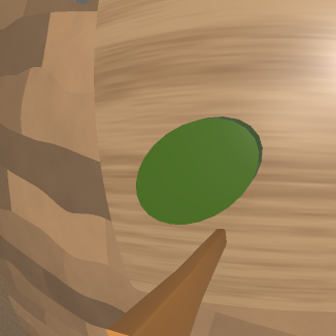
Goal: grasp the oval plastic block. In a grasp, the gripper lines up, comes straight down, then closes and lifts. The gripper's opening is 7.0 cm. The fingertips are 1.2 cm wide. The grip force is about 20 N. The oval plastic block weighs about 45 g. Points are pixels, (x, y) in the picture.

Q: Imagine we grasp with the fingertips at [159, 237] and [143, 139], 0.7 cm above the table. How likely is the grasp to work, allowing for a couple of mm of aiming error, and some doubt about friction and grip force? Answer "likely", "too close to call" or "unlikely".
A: unlikely
